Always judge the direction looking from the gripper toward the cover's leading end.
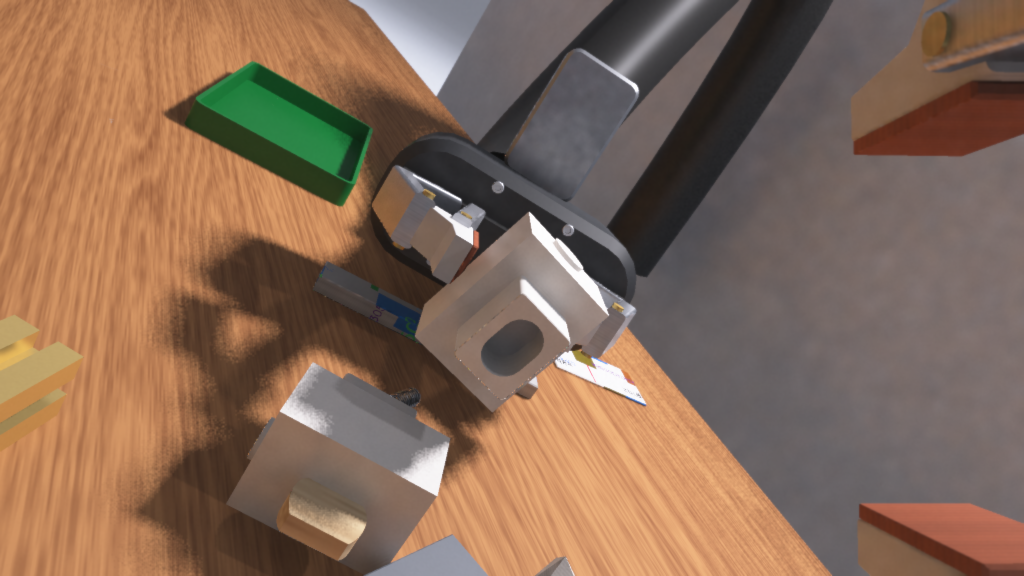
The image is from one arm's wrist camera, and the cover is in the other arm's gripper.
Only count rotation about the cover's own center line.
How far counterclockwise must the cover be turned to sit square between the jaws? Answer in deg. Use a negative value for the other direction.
-16
